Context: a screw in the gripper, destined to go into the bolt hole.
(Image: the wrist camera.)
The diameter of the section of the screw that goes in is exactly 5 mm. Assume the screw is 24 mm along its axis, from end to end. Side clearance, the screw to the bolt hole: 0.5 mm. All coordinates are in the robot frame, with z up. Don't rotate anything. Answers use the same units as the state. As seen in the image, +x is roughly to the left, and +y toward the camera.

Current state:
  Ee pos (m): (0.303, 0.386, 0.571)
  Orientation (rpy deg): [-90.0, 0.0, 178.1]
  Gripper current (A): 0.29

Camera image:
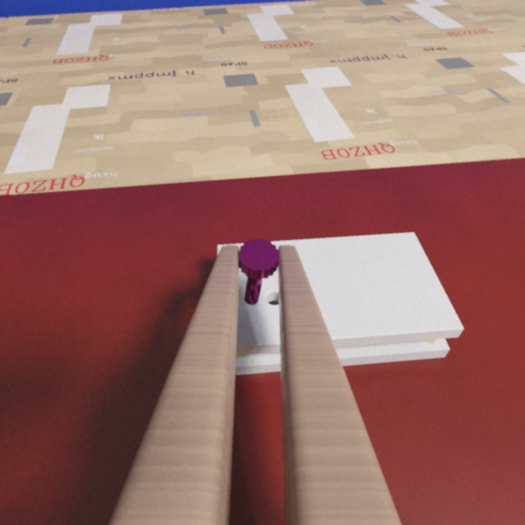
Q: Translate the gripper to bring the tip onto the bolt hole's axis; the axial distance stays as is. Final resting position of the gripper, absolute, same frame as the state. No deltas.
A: (0.295, 0.379, 0.571)

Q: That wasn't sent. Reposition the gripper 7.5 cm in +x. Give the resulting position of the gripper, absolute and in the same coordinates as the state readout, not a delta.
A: (0.378, 0.386, 0.571)

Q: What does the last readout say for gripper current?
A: 0.29 A
